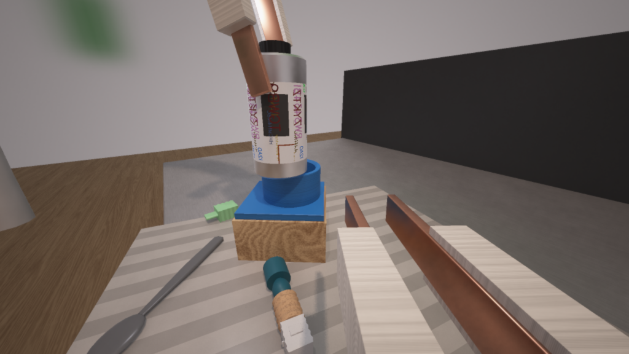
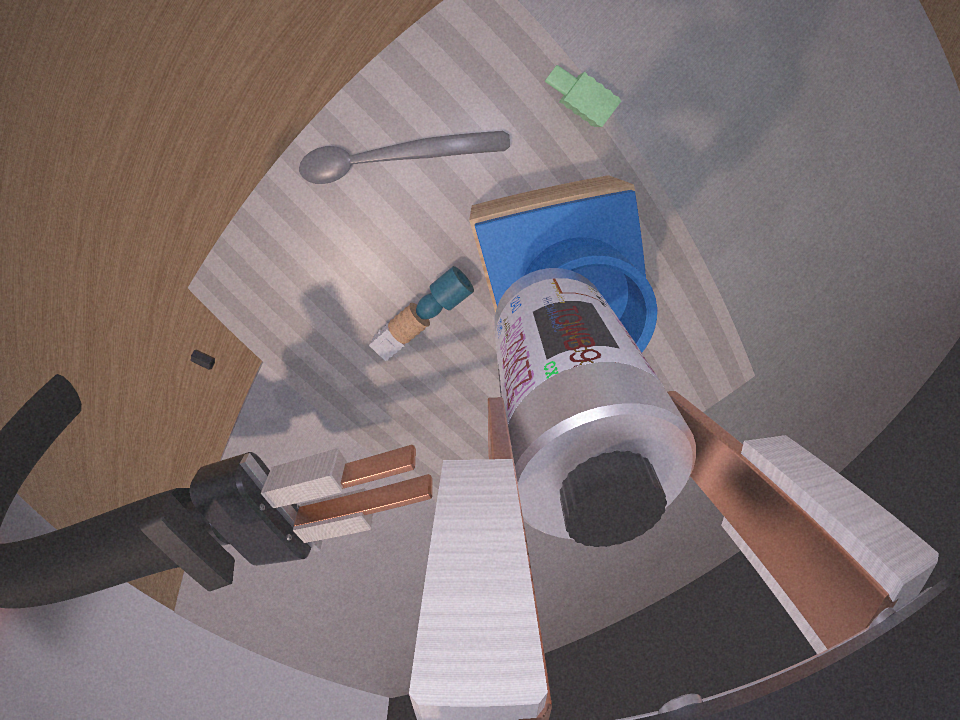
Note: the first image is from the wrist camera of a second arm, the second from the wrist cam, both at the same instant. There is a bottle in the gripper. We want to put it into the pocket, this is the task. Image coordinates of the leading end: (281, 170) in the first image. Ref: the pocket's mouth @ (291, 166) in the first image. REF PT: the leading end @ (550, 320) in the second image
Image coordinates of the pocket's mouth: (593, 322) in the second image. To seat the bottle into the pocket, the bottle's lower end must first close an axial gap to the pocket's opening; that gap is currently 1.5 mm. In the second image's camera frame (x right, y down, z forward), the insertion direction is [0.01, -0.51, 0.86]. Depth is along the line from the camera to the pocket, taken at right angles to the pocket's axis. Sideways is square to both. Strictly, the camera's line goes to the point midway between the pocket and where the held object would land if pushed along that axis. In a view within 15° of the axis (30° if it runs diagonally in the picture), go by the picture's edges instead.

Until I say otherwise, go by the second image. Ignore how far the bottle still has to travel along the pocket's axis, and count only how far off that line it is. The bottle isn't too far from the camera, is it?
No, it isn't.
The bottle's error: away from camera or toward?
Toward the camera.
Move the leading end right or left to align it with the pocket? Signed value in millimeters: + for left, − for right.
-21
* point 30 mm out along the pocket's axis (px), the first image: (290, 142)
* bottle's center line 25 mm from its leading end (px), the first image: (280, 149)
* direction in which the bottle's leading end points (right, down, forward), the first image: [0.00, 0.94, 0.34]
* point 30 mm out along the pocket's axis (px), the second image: (608, 349)
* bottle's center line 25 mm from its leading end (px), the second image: (559, 343)
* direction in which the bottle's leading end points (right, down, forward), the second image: [-0.01, -0.51, 0.86]
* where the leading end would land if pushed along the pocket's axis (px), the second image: (550, 319)
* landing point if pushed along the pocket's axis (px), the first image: (281, 172)
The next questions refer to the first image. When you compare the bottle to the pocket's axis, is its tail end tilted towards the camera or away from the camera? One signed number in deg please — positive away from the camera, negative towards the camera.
1
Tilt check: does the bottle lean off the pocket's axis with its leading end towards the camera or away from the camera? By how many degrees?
1 degree towards
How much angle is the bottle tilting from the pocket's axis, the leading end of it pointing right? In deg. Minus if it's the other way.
0
